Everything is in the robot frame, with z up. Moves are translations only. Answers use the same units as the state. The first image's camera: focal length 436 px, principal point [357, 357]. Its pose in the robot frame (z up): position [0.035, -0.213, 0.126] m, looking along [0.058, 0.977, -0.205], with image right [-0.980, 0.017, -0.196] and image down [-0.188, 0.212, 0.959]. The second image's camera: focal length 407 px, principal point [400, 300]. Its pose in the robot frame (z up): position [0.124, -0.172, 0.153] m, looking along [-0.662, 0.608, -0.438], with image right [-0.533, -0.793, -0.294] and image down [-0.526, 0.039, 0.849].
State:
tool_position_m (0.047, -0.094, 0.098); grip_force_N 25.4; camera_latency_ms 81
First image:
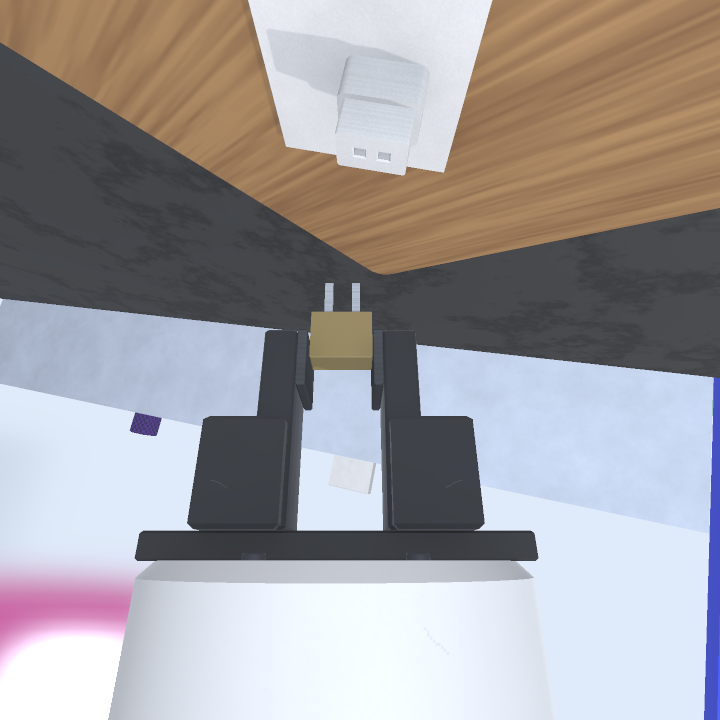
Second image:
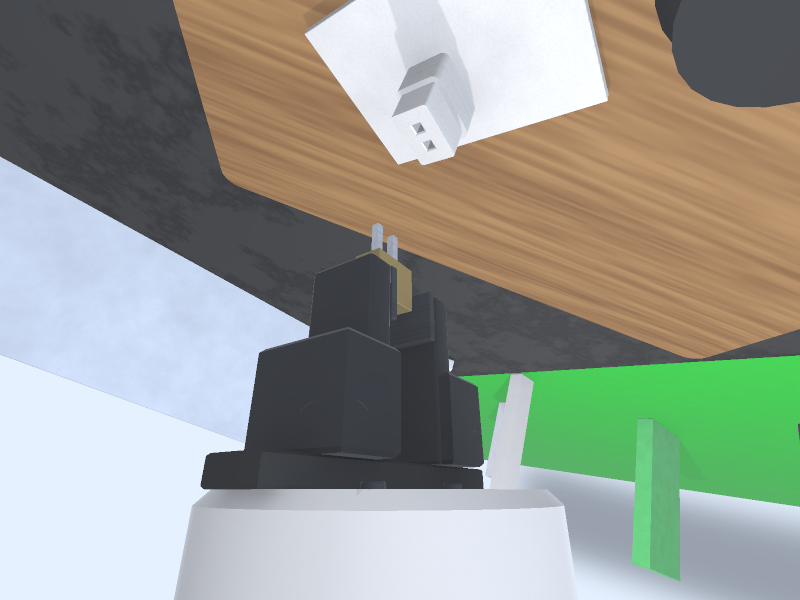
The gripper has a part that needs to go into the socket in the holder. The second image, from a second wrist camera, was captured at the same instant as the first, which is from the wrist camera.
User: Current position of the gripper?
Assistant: (0.047, -0.094, 0.098)
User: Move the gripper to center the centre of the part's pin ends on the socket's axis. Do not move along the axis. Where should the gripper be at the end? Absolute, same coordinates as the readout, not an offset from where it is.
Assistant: (0.047, -0.094, 0.098)
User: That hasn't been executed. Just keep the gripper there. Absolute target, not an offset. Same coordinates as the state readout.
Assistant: (0.047, -0.094, 0.098)
